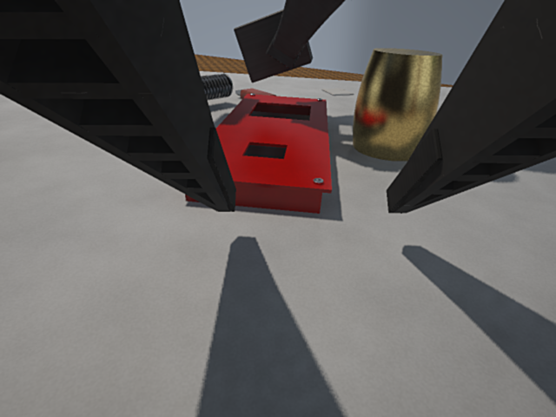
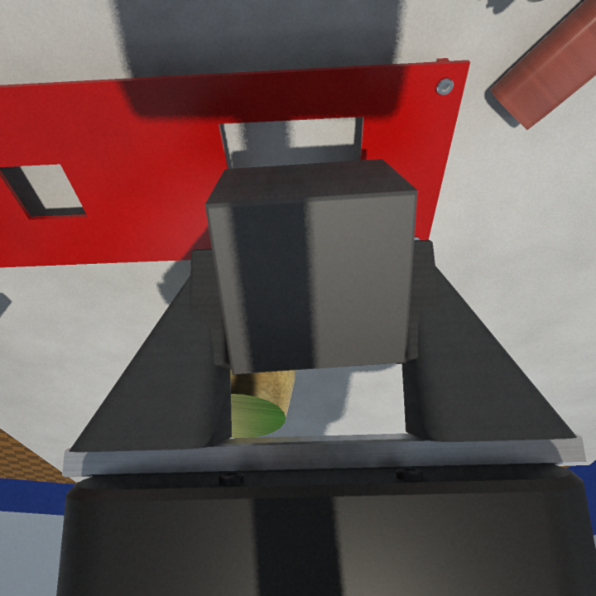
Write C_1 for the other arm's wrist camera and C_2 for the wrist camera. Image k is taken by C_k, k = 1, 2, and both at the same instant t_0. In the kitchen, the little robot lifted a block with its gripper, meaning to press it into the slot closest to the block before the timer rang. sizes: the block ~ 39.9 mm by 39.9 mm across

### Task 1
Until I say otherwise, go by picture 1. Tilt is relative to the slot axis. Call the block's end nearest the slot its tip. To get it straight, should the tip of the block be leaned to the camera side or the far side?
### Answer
Lean it 5° to the far side.
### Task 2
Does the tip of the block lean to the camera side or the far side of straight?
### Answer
It leans to the camera side, by 5°.
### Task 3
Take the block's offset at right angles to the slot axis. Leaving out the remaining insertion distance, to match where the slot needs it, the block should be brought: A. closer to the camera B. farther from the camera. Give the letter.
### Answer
A
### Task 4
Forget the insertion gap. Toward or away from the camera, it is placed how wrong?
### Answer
Too far away from the camera
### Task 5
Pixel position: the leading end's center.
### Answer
(284, 70)
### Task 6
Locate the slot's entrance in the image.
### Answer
(281, 110)
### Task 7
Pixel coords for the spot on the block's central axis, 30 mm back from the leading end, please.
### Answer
(270, 22)
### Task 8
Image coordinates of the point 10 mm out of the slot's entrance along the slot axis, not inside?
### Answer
(282, 96)
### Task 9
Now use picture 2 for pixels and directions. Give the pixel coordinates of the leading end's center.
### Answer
(307, 237)
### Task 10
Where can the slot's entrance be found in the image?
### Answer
(294, 182)
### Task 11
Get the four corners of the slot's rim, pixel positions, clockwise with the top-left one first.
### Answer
(218, 124), (363, 116), (356, 228), (240, 233)
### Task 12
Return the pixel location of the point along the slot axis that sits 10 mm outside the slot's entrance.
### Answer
(294, 201)
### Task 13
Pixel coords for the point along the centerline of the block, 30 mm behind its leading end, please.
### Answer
(314, 286)
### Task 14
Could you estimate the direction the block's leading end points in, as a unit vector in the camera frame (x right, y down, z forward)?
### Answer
[-0.04, -0.45, 0.89]
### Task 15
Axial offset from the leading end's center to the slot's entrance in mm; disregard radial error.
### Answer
26 mm
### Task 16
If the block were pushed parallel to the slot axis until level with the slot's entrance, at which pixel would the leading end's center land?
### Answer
(305, 181)
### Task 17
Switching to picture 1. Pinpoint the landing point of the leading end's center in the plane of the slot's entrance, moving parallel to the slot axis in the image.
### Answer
(282, 109)
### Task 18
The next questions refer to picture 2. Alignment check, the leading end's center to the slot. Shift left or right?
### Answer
left
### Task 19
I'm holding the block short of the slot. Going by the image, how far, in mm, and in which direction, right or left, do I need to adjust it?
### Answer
3 mm, left
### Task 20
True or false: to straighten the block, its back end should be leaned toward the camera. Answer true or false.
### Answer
false
